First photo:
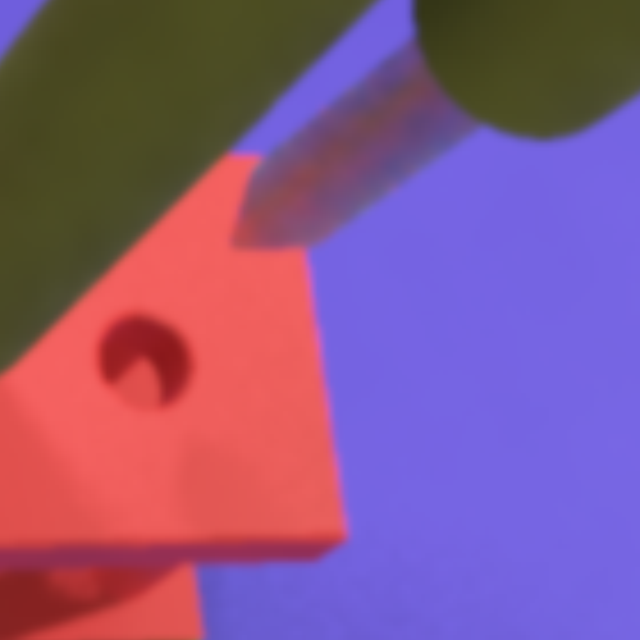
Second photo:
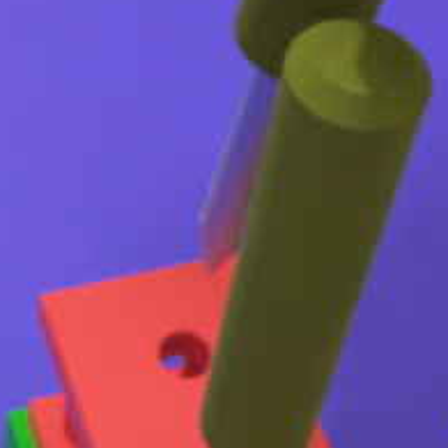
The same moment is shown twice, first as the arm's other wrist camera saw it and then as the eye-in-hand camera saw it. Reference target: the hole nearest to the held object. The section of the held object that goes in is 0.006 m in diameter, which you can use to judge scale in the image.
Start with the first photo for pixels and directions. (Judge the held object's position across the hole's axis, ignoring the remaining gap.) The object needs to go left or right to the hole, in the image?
Right
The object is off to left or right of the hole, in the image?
Left
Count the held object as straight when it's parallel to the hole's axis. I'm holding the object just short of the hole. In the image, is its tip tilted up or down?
Up
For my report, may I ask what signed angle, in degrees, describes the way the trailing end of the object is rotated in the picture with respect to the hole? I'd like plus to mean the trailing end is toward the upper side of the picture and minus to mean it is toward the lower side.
-5°
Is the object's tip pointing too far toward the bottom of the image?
No
